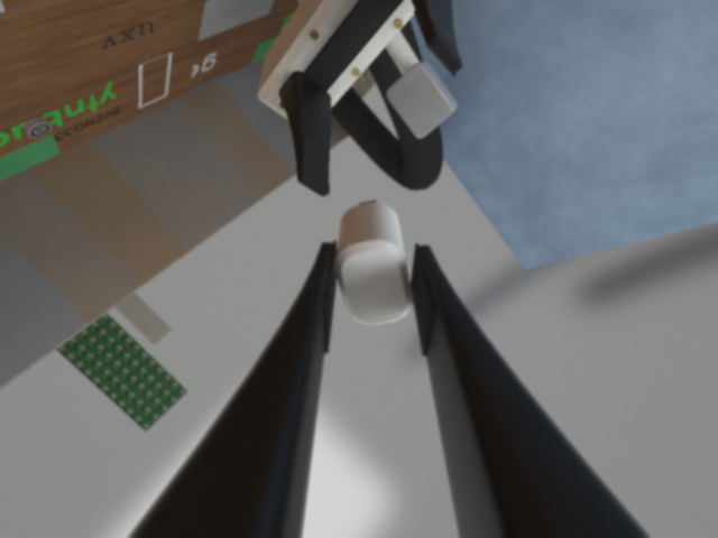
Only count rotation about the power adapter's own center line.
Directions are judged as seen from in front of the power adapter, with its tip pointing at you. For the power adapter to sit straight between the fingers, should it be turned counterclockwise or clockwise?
Counterclockwise

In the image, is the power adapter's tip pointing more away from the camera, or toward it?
Away

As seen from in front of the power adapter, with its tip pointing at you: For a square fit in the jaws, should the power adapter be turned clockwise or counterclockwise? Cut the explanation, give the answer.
Counterclockwise

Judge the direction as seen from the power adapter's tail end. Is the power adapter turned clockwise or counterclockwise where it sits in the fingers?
Counterclockwise
